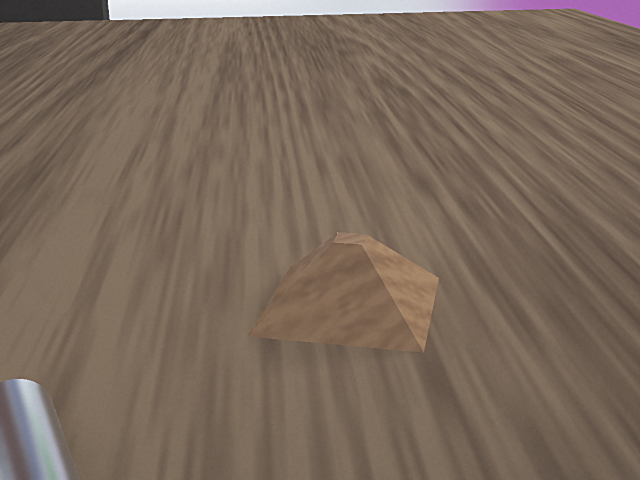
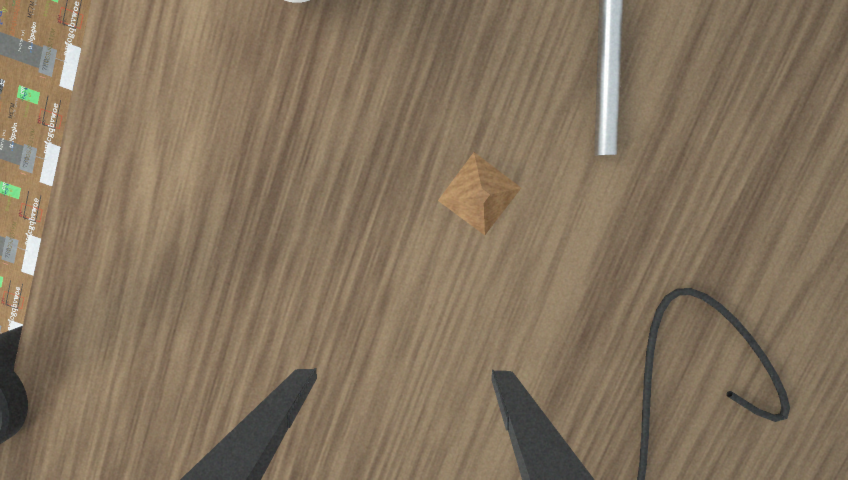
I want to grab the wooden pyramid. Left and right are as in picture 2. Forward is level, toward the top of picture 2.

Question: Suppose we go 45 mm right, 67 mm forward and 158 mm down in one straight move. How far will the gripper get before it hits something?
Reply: All the way
